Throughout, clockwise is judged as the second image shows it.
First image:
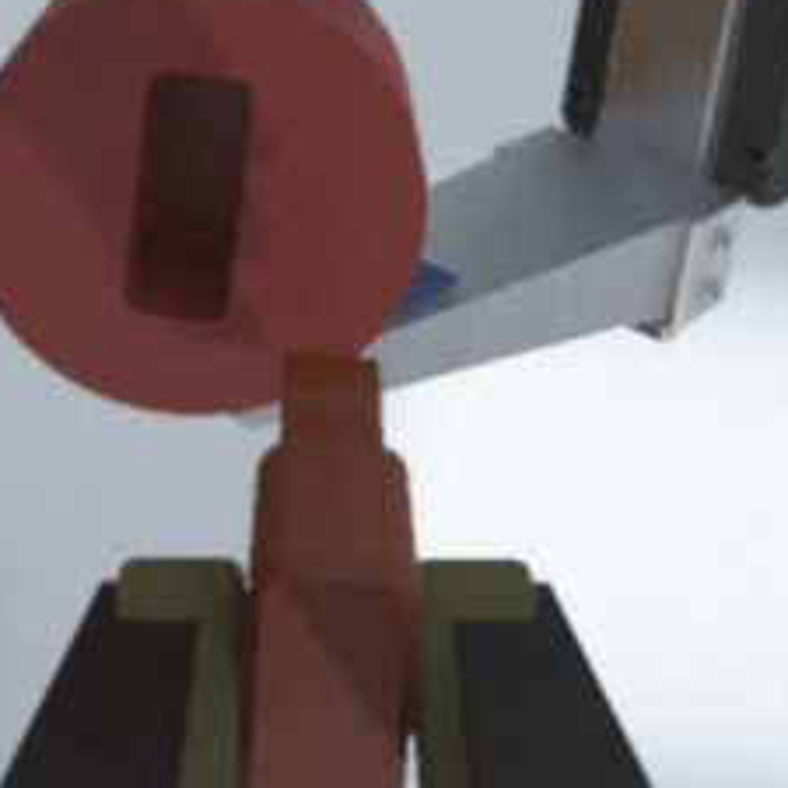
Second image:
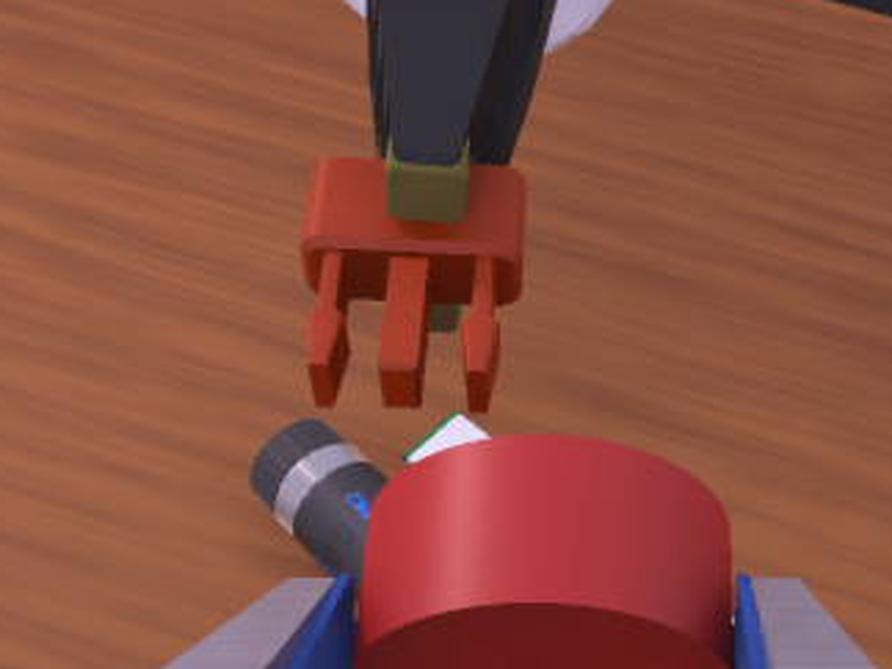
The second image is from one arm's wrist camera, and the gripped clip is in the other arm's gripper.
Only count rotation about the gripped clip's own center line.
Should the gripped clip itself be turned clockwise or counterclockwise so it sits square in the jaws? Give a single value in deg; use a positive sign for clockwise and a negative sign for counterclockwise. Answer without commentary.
+3.5
